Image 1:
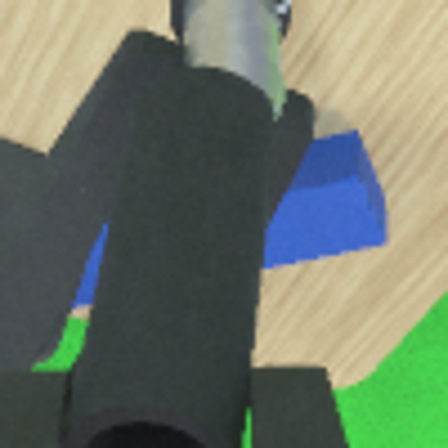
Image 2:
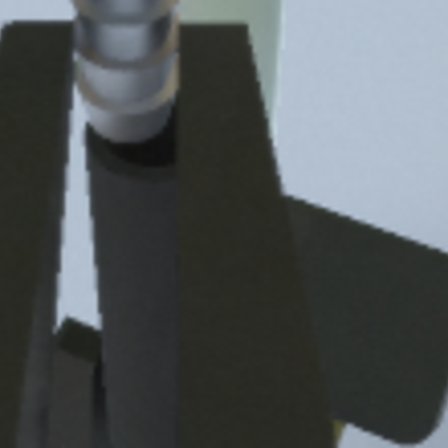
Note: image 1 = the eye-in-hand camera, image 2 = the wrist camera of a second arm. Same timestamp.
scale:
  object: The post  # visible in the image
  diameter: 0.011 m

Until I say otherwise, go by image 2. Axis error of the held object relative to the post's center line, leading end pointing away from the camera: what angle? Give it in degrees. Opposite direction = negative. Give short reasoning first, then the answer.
Leading end at (155, 129)
30 mm back along its center line: (165, 323)
If it were straight, that would be at (156, 286)
The difference has a component of 39.4 px towards the camera
At about 7.45 px/mm, that's 39.4 / 7.45 = 5.3 mm
Its tail end leans asin(5.3 / 30) = 10° that way, so its leading end points away from the camera
Answer: 10
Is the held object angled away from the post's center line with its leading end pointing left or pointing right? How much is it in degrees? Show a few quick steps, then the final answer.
Leading end at (155, 129)
30 mm back along its center line: (165, 323)
If it were straight, that would be at (156, 286)
The difference has a component of 7.6 px right
At about 8.55 px/mm, that's 7.6 / 8.55 = 0.9 mm
Its tail end leans asin(0.9 / 30) = 2° that way, so its leading end points left
Answer: left, 2 degrees
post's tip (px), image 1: (235, 118)
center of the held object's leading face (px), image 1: (205, 125)
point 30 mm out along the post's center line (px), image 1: (243, 273)
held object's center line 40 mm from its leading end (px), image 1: (160, 398)
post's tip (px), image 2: (128, 110)
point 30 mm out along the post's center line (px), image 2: (132, 270)
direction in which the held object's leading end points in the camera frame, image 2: [-0.03, -0.81, -0.58]
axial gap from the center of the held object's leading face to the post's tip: 1.4 mm
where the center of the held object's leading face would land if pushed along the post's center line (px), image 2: (155, 121)
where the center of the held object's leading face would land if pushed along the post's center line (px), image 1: (205, 119)
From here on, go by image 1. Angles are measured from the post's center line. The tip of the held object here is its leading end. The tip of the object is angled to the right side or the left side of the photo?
It is angled to the right side.
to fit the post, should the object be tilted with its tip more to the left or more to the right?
left
